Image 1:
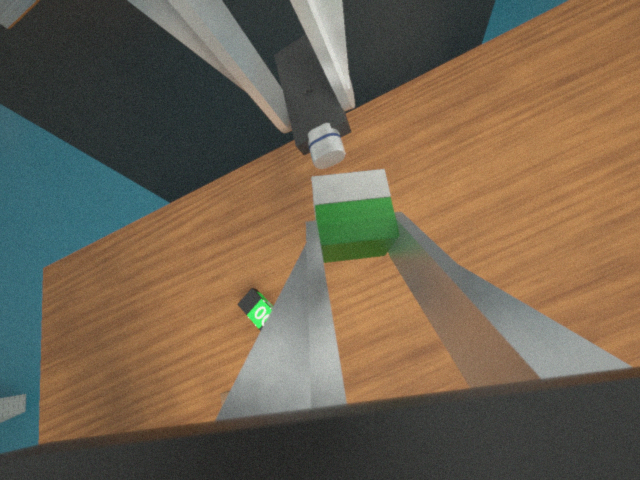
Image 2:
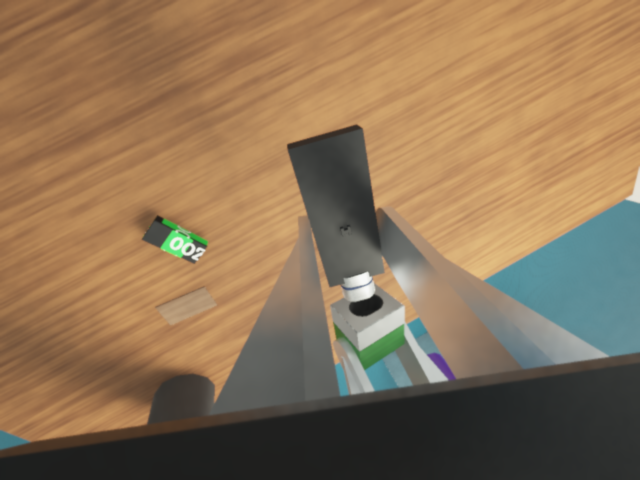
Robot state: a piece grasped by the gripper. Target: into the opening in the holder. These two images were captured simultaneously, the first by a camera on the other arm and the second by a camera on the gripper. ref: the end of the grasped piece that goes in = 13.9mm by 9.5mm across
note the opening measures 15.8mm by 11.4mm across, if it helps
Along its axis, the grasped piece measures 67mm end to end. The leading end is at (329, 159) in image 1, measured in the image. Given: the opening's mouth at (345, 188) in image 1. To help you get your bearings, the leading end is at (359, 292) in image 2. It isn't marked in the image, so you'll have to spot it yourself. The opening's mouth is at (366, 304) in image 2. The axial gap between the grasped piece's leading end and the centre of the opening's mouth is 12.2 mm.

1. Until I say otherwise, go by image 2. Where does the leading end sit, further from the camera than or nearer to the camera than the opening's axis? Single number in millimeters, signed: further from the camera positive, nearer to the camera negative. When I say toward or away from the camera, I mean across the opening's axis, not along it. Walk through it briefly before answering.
Image 2: leading end at (359, 292), opening at (366, 304)
Image 1: leading end at (329, 159), opening at (345, 188)
Let g be the gap along the axis, d the offset away from image 2's camera, and s the offset to the right in image 2
s ≈ -2.6 mm
In image 2 it looks 5.2 mm out along the axis: 0.72 g + 0.69 d + 0.01 s = 5.2
In image 1 it looks 12.4 mm out along the axis: 0.87 g - 0.46 d + 0.21 s = 12.4
Solving: g = 12.2 mm, d = -5.1 mm
Final answer: -5.1
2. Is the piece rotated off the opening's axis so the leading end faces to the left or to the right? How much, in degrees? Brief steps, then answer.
Leading end at (359, 292)
50 mm back along its center line: (334, 187)
If it were straight, that would be at (347, 181)
The difference has a component of 12.8 px to the left
At about 2.95 px/mm, that's 12.8 / 2.95 = 4.3 mm
Its tail end leans asin(4.3 / 50) = 5° that way, so its leading end points to the right
Final answer: 5 degrees right
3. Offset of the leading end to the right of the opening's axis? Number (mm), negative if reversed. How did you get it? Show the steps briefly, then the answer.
Leading end at (359, 292), opening at (366, 304)
Gap along the axis ≈ 12.2 mm
Pushed straight in, it lands at (361, 313)
Its miss has a component of 5.6 px to the left
Scale that way ≈ 2.18 px/mm
Offset = 5.6 / 2.18 = 2.6 mm
Final answer: -2.6
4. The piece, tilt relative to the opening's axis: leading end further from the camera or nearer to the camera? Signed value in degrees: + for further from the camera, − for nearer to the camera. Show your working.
If it were straight, the piece would be seen about 49° from end-on
It's seen about 46° from end-on
Its tail end leans 49 - 46 = 3° nearer to the camera, so its leading end points further from the camera
Final answer: 3
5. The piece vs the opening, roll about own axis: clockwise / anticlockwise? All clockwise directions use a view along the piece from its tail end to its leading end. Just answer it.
clockwise
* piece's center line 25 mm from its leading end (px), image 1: (316, 113)
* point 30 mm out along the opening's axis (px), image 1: (335, 129)
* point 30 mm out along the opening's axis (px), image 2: (361, 251)
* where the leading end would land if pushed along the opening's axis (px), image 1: (333, 185)
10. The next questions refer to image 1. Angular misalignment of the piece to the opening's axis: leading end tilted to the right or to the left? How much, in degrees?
6 degrees right
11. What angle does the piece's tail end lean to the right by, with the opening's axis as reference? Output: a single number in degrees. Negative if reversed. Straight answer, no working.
-6
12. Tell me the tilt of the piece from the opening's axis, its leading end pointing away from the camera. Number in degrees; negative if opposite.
1
